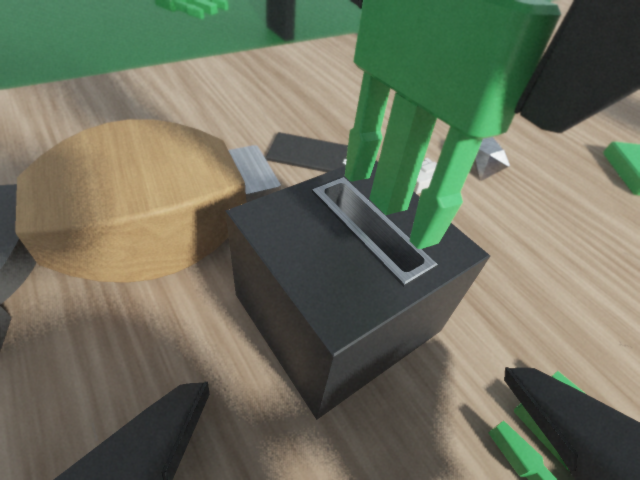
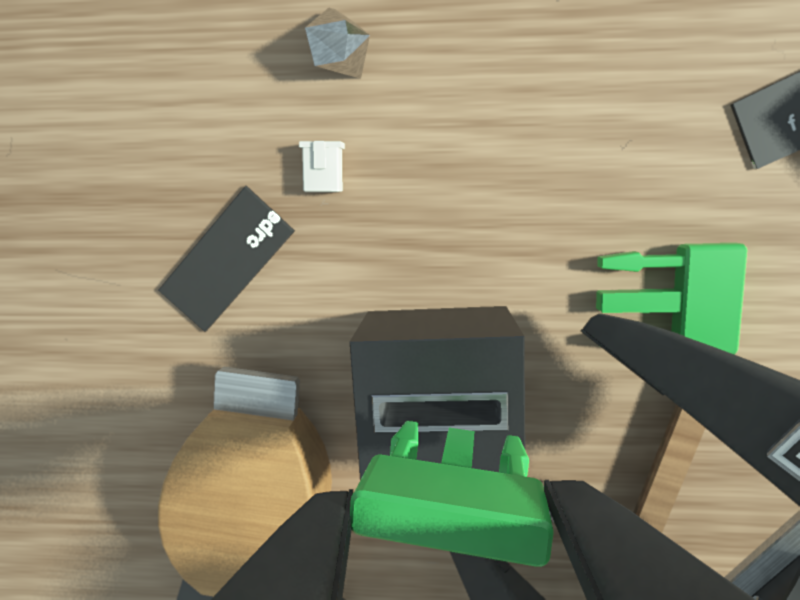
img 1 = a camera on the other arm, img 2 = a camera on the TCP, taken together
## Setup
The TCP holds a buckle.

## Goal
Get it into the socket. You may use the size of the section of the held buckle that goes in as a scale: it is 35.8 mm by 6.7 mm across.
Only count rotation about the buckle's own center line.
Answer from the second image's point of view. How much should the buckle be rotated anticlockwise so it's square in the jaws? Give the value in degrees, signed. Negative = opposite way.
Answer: 8
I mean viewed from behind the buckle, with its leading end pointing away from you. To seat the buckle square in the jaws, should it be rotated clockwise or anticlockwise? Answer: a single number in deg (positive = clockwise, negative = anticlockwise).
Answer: -8
